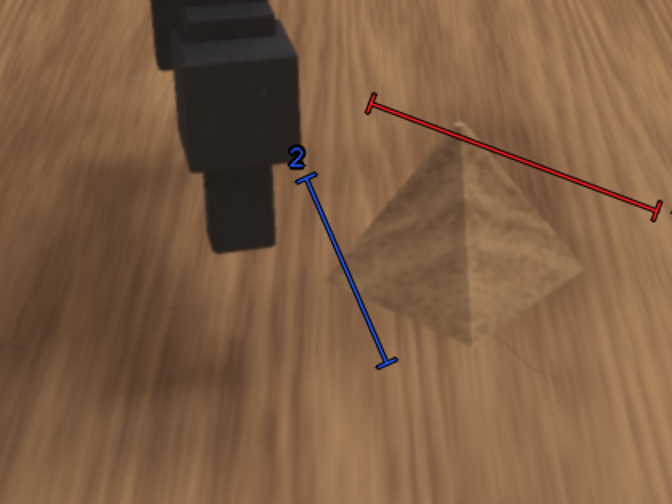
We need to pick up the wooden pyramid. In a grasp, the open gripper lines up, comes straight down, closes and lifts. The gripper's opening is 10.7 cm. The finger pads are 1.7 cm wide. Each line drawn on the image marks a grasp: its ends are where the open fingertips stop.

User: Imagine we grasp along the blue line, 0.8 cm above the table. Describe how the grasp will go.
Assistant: It slips out of the fingers as they lift.
